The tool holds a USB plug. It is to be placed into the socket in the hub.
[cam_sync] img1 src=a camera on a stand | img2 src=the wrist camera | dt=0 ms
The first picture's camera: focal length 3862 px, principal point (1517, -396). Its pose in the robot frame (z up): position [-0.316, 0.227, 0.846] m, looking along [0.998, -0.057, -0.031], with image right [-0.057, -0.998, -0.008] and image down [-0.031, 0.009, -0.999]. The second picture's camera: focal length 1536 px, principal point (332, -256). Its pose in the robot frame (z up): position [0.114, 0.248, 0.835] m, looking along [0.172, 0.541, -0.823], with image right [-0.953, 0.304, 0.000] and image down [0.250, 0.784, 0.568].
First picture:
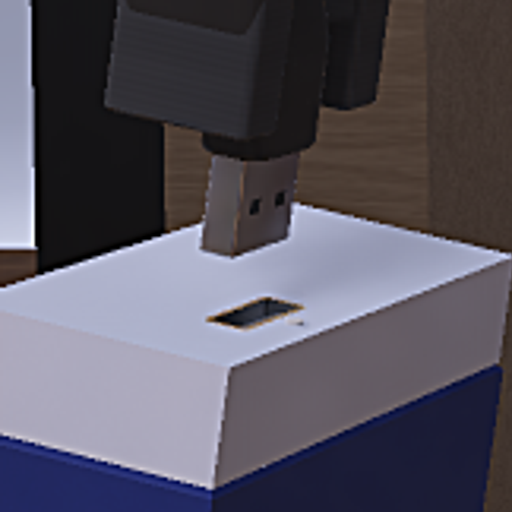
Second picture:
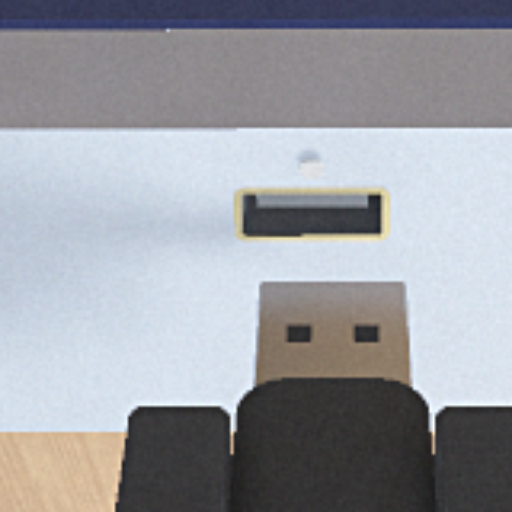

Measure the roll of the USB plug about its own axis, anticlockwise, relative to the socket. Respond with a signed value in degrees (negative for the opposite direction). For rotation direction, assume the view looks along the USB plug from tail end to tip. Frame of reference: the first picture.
0
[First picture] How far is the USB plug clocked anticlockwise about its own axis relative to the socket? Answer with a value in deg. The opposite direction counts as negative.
0
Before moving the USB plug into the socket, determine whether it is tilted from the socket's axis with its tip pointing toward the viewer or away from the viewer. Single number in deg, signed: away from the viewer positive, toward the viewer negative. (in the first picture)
0
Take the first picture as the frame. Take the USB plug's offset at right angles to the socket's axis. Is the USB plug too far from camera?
No
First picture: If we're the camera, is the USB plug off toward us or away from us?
toward us
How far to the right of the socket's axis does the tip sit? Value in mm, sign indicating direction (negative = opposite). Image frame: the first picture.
-2.4
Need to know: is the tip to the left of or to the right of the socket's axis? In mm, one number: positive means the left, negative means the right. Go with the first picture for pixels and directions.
2.4
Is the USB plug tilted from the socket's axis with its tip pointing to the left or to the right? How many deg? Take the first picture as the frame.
0 degrees
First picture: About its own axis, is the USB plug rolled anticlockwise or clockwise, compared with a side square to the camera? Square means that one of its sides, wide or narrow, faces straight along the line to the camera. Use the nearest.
Clockwise
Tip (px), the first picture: (244, 245)
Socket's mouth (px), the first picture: (255, 313)
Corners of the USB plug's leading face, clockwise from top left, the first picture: (198, 251), (256, 232), (289, 239), (231, 259)
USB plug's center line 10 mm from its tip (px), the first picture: (255, 163)
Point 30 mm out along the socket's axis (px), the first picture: (290, 67)
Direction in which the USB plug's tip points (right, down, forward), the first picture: [-0.16, 0.98, 0.07]
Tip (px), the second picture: (332, 300)
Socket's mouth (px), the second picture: (312, 214)
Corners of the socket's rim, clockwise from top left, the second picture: (240, 193), (382, 192), (382, 235), (242, 235)
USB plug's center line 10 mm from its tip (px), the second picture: (332, 398)
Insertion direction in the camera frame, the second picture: [0.00, -0.42, 0.91]
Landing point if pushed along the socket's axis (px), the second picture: (332, 229)
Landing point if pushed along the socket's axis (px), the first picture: (234, 313)
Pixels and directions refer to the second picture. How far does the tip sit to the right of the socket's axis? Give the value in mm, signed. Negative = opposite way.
1.8
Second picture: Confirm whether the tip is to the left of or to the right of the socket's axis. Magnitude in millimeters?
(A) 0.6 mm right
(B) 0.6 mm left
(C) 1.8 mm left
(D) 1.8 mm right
D
